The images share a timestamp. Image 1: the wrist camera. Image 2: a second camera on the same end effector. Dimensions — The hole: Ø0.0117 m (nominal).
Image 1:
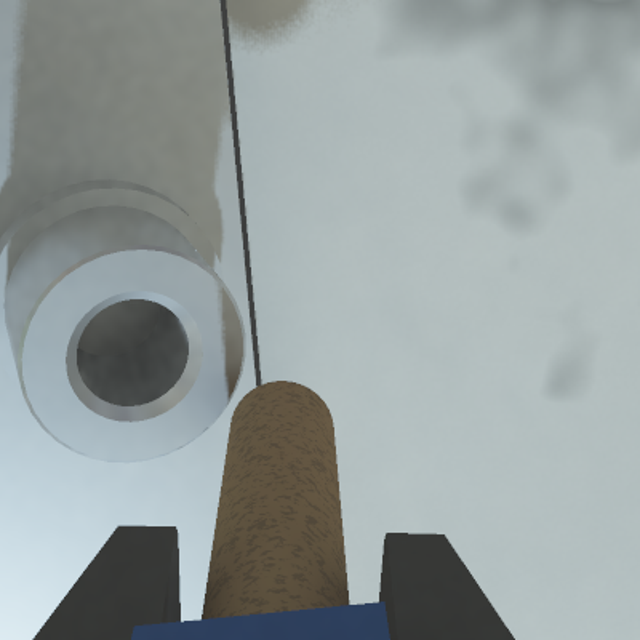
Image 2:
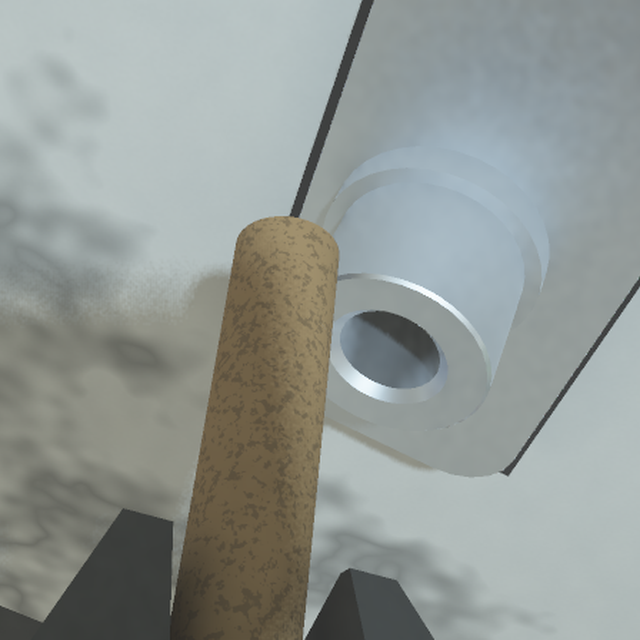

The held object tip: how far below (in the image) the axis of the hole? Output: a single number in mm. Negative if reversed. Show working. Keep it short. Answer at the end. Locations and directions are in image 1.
Tip at (281, 430), hole at (135, 357)
Gap along the axis ≈ 1.8 mm
Pushed straight in, it lands at (277, 424)
Its miss has a component of 82.7 px toward the bottom of the picture
Scale that way ≈ 8.96 px/mm
Offset = 82.7 / 8.96 = 9.2 mm
Answer: 9.2
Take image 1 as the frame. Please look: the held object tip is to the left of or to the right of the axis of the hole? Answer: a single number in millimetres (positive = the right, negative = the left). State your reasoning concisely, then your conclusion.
Tip at (281, 430), hole at (135, 357)
Gap along the axis ≈ 1.8 mm
Pushed straight in, it lands at (277, 424)
Its miss has a component of 141.2 px to the right
Scale that way ≈ 9.4 px/mm
Offset = 141.2 / 9.4 = 15.0 mm
Answer: 15.0
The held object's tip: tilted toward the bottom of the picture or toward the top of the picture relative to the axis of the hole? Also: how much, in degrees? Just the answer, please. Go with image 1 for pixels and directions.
down, 4°
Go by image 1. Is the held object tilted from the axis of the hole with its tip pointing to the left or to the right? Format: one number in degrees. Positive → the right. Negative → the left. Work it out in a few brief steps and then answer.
Tip at (281, 430)
30 mm back along its center line: (278, 557)
If it were straight, that would be at (383, 573)
The difference has a component of 101.8 px to the left
At about 11.6 px/mm, that's 101.8 / 11.6 = 8.8 mm
Its tail end leans asin(8.8 / 30) = 17° that way, so its tip points to the right
Answer: 17
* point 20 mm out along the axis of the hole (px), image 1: (175, 435)
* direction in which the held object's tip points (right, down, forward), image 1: [0.01, -0.17, 0.99]
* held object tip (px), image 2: (287, 251)
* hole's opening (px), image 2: (386, 358)
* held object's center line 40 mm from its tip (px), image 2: (237, 618)
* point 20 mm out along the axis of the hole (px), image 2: (326, 493)
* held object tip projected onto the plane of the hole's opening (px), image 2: (293, 241)
